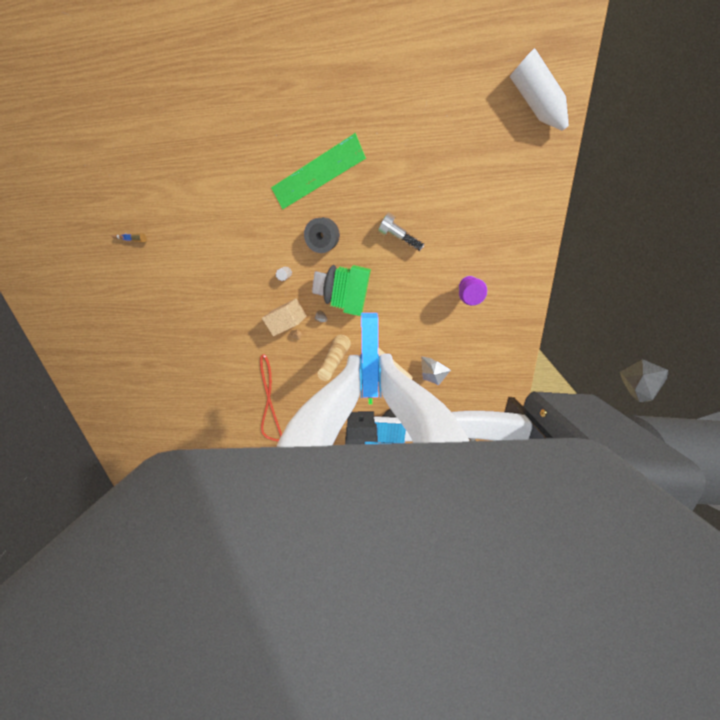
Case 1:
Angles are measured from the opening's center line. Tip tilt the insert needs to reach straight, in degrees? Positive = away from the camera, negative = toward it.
-2.3°
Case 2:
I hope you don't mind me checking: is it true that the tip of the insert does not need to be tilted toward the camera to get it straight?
No
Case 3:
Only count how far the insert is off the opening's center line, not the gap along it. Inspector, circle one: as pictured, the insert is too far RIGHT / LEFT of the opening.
Right
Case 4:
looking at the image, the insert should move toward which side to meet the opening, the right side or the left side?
the left side
